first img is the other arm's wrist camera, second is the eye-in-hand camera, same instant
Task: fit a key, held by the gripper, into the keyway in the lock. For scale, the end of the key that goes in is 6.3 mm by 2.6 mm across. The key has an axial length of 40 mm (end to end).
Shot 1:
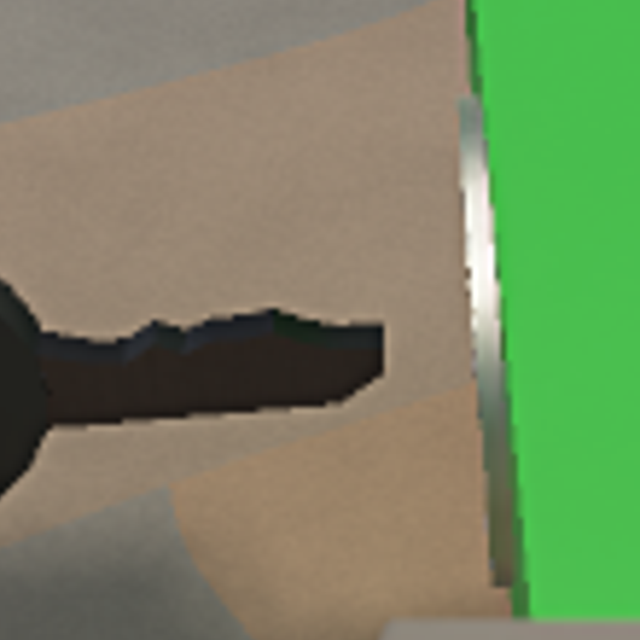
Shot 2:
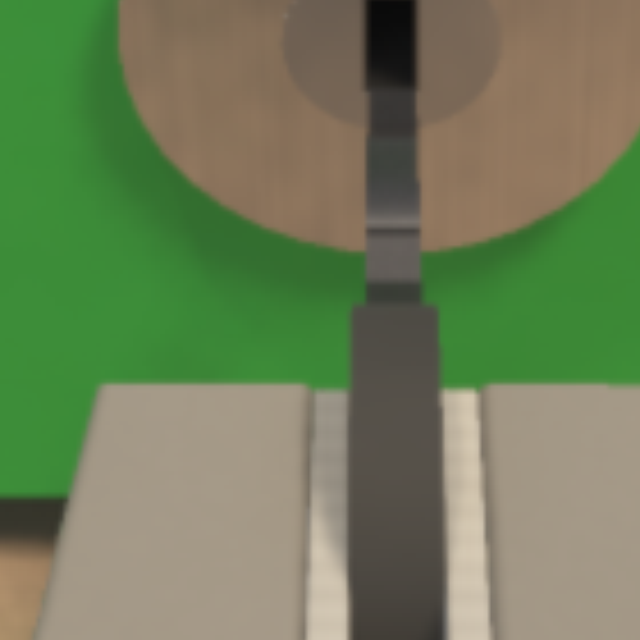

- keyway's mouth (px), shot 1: [474, 340]
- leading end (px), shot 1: [384, 348]
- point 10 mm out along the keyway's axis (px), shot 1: [313, 353]
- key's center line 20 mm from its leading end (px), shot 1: [60, 375]
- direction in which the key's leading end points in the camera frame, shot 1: [0.99, -0.07, 0.11]
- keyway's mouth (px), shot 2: [391, 43]
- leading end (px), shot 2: [392, 104]
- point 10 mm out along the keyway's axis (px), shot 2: [392, 154]
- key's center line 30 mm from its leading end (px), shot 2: [396, 535]
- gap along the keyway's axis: 6 mm
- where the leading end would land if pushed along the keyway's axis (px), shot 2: [391, 43]
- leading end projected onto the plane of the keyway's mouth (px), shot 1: [474, 340]
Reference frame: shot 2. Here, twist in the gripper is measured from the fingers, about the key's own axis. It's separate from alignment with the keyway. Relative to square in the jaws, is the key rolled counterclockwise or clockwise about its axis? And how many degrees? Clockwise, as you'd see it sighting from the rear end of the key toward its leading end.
0.0°
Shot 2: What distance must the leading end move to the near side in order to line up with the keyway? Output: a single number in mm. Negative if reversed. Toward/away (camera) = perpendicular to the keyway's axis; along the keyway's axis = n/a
0
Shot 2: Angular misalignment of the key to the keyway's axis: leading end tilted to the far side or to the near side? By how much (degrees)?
0.0°
